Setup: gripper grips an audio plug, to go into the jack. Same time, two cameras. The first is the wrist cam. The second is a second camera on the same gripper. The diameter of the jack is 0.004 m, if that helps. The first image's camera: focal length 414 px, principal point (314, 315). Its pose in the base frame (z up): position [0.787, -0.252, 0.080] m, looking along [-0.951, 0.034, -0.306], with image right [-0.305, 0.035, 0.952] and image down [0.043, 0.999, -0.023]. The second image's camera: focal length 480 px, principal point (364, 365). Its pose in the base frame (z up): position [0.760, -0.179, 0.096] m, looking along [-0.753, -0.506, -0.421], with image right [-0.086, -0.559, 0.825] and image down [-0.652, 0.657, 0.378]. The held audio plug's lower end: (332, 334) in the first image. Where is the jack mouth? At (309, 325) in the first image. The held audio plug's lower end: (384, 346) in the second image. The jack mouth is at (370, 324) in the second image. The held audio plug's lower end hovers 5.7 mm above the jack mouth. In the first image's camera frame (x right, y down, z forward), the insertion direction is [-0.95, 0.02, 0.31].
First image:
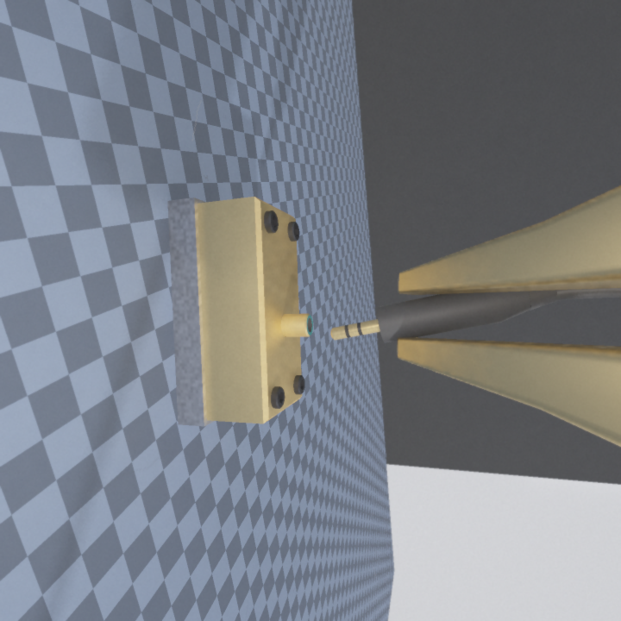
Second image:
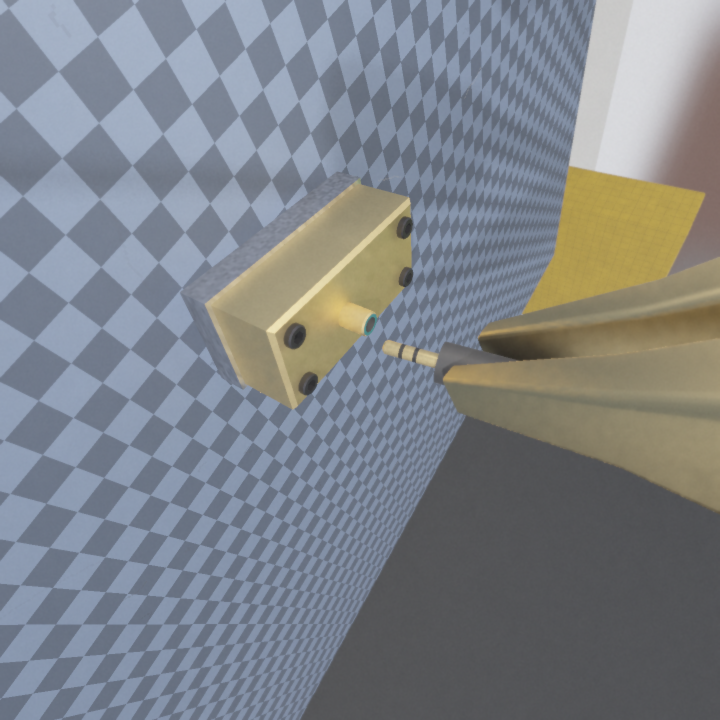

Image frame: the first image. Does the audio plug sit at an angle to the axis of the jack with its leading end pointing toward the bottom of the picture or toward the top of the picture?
Down
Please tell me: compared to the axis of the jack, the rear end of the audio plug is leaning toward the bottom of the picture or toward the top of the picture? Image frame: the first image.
Up
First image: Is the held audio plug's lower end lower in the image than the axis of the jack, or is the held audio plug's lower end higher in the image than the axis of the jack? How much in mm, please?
Lower, 2.6 mm
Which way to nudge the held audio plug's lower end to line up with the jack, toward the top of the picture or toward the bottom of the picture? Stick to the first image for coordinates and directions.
Up
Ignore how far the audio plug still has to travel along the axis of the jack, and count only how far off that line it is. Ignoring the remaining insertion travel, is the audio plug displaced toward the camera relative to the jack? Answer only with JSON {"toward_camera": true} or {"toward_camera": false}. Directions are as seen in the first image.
{"toward_camera": false}
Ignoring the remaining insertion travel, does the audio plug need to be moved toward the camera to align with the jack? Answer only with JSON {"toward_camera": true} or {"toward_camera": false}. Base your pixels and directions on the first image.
{"toward_camera": true}
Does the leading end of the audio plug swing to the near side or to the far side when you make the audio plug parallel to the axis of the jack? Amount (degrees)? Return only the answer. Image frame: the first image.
Far side, 0.3 deg
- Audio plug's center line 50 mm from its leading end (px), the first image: (527, 297)
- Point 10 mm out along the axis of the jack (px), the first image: (344, 324)
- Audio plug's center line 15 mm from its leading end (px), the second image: (444, 363)
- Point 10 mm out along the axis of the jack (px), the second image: (405, 339)
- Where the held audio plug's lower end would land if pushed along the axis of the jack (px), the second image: (364, 337)
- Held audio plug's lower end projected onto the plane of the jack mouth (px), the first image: (312, 334)
